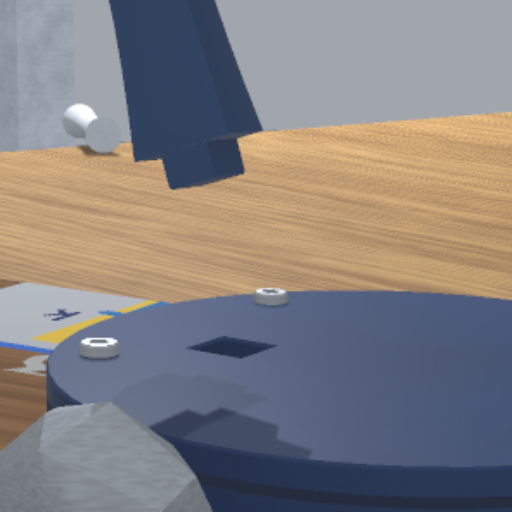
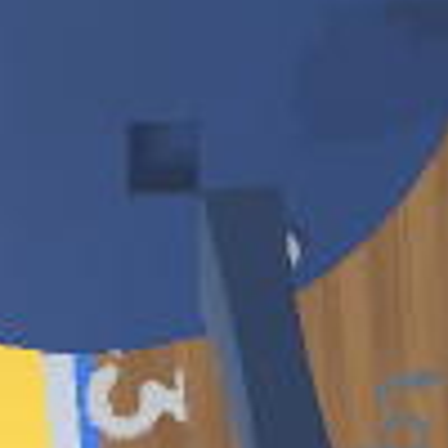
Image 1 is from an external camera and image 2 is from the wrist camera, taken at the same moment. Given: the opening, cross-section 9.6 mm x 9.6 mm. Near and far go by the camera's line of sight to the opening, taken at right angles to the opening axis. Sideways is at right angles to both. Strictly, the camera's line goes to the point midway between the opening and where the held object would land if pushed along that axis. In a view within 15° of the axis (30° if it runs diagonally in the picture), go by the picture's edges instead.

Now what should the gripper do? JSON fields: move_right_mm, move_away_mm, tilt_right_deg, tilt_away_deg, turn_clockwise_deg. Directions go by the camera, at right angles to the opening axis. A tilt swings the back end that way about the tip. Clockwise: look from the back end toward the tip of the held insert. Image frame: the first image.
{"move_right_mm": 4.0, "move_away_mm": 3.6, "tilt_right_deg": 15, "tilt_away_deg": -12, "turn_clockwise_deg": 3}

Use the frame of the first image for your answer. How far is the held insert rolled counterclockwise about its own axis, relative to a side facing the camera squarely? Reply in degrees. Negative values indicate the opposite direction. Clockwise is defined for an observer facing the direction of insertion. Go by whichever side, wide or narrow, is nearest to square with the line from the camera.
-33
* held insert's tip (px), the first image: [208, 181]
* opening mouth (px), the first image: [232, 347]
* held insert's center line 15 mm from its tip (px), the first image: [183, 85]
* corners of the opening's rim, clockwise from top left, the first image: [189, 348], [224, 337], [274, 345], [240, 357]
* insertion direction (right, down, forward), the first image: [-0.05, 0.96, 0.27]
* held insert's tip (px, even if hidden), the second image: [234, 220]
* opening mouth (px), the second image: [166, 157]
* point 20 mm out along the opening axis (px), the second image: [185, 197]
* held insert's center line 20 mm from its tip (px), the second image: [255, 321]
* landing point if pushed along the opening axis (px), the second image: [203, 165]
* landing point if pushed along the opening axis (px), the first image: [206, 352]
